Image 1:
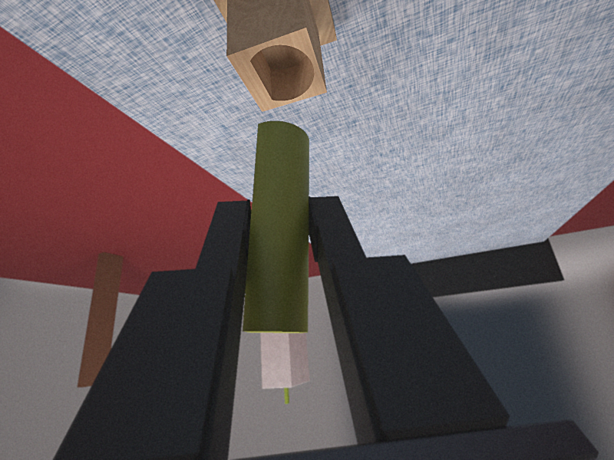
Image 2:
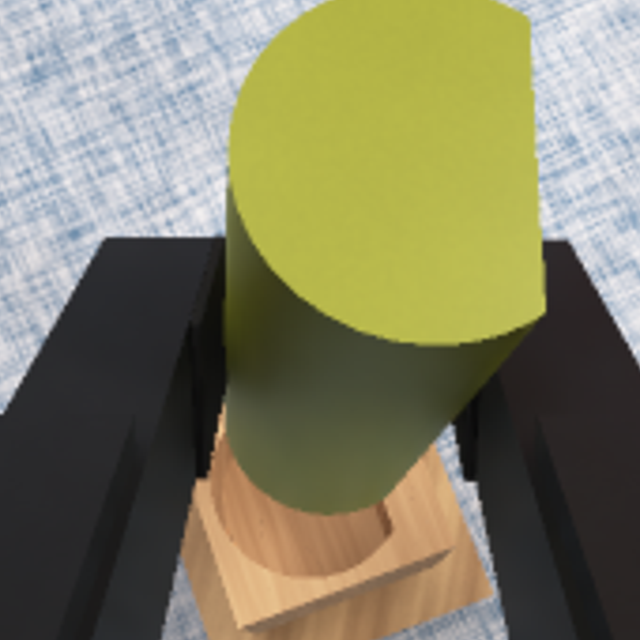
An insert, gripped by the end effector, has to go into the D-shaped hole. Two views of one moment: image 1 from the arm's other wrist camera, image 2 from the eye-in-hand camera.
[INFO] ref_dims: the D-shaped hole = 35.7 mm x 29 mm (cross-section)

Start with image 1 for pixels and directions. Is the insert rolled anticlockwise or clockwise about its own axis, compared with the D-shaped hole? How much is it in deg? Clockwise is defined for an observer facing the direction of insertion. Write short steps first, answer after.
Across its leading end, its midline runs from [253, 140] to [302, 142]
Matched to the D-shaped hole, that would run from [255, 145] to [301, 137]
So it's rolled about 20° clockwise
=> Clockwise, 20°
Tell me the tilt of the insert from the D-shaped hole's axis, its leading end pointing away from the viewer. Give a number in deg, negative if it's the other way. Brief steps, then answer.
Leading end at [278, 141]
50 mm back along its center line: [273, 236]
If it were straight, that would be at [284, 235]
The difference has a component of 0.9 px away from the viewer
At about 0.77 px/mm, that's 0.9 / 0.77 = 1.2 mm
Its back end leans asin(1.2 / 50) = 1° that way, so its leading end points toward the viewer
=> -1
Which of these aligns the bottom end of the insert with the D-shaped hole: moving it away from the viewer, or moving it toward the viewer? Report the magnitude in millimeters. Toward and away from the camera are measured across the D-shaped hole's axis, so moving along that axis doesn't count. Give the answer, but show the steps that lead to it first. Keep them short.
Leading end at [278, 141], D-shaped hole at [280, 75]
Gap along the axis ≈ 39.0 mm
Pushed straight in, it lands at [274, 82]
Its miss has a component of 6.6 px away from the viewer
Scale that way ≈ 1.52 px/mm
Offset = 6.6 / 1.52 = 4.3 mm
=> Toward, 4.3 mm
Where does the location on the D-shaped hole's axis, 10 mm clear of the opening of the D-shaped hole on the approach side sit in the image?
[281, 90]
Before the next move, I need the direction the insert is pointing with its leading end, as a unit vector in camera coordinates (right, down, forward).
[0.01, -0.94, 0.33]
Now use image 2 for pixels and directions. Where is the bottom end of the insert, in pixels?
[327, 410]
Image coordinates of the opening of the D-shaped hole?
[309, 477]
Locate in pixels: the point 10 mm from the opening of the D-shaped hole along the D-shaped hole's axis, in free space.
[307, 469]
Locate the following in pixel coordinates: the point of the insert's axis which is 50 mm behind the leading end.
[366, 310]
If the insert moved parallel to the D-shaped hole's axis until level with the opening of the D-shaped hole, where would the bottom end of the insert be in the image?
[328, 453]
